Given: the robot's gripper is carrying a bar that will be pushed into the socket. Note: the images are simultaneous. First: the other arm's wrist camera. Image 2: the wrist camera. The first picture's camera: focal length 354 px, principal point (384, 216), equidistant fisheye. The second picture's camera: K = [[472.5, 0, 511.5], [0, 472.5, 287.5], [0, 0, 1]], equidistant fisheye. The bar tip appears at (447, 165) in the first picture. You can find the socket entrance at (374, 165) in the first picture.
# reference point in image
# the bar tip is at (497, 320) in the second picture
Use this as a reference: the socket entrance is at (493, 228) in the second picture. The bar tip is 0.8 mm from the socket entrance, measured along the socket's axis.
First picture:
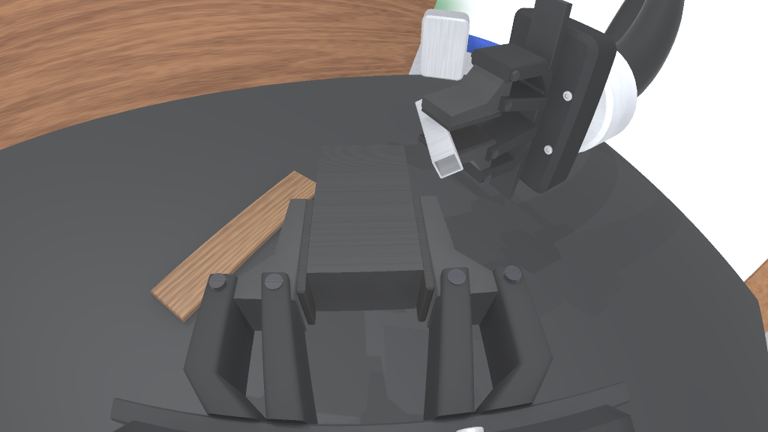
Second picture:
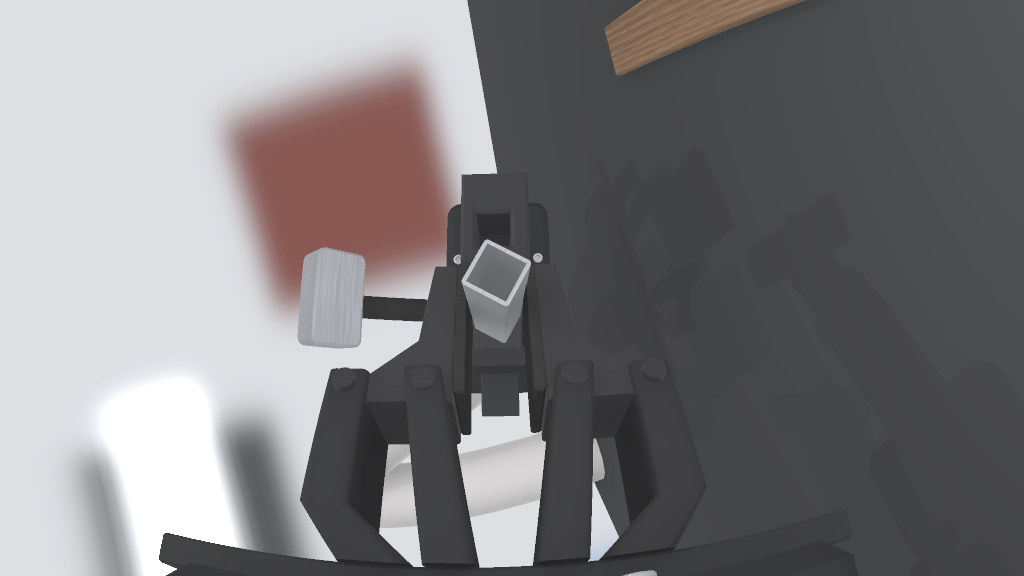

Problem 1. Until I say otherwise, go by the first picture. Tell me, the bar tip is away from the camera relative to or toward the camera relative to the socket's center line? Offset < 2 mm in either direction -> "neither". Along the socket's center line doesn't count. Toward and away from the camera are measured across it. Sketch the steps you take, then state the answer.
The first picture: tip at (447, 165), socket at (374, 165)
The second picture: tip at (497, 320), socket at (493, 228)
Let g be the gap along the axis, d the offset away from the first picture's camera, and s the offset to the right in the first picture
s ≈ 27.6 mm
In the first picture it looks -1.4 mm out along the axis: 0.63 g - 0.76 d + 0.13 s = -1.4
In the second picture it looks -1.0 mm across the axis (right is positive): 0.96 d - 0.28 s = -1.0
Solving: g = 0.5 mm, d = 7.0 mm
Answer: away
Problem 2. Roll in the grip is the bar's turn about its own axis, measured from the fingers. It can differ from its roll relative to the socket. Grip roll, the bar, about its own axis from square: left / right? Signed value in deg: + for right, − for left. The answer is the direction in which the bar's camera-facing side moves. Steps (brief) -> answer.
Across its tip, its midline runs from (436, 170) to (459, 160)
Square in the fingers, that would run from (435, 165) to (460, 165)
So it's rolled about 30° left
Answer: -30
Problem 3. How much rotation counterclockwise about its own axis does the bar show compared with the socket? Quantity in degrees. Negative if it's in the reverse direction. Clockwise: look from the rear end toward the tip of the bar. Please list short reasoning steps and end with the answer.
Across its tip, its midline runs from (436, 170) to (459, 160)
Matched to the socket, that would run from (435, 165) to (460, 165)
So it's rolled about 29° clockwise
Answer: -29
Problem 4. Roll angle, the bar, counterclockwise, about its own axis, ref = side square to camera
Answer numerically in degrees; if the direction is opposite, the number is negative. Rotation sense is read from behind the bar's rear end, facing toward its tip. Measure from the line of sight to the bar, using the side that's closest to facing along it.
-7
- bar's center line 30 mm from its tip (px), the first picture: (434, 124)
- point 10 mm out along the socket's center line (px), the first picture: (373, 149)
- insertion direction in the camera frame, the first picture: [0.06, 0.73, -0.68]
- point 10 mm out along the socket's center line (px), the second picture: (492, 215)
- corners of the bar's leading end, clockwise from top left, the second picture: (490, 297), (521, 313), (505, 344), (474, 327)
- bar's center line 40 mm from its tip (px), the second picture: (496, 283)
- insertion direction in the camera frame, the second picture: [-0.01, 0.25, 0.97]
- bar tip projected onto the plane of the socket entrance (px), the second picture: (497, 321)
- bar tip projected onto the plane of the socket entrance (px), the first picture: (448, 166)
